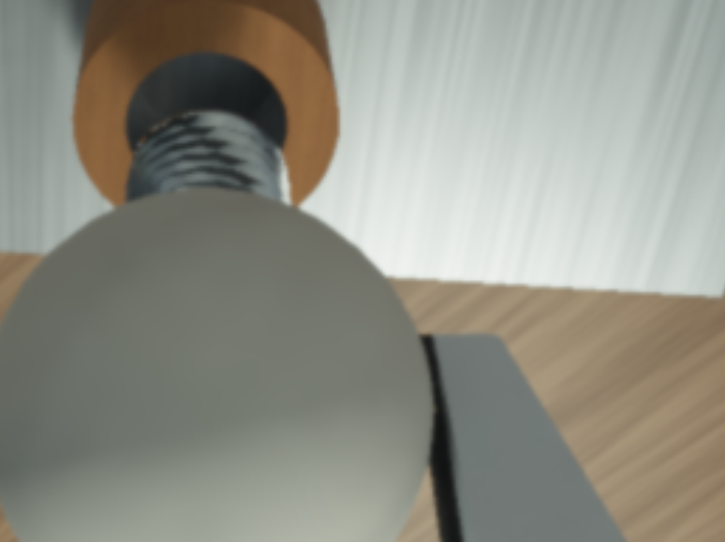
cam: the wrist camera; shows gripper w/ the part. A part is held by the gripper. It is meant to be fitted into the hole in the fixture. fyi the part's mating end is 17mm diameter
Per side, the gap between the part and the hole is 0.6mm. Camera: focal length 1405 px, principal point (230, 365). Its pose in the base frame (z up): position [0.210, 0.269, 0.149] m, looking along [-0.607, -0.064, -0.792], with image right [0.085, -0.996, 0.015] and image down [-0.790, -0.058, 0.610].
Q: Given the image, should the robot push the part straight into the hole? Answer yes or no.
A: Yes. It's lined up and straight, so push it straight in.

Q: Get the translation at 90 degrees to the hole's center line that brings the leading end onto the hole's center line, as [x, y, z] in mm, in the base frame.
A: [0.0, 0.0, 0.0]

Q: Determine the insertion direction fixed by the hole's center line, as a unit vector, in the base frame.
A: [0.00, 0.00, -1.00]

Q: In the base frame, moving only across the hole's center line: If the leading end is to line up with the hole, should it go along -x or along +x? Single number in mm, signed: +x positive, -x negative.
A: 0.0
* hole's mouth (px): (206, 127)
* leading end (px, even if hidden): (206, 178)
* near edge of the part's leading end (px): (206, 112)
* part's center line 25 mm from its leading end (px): (207, 317)
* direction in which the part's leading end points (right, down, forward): [-0.02, -0.61, 0.79]
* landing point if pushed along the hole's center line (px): (206, 127)
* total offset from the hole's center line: 0.0 mm
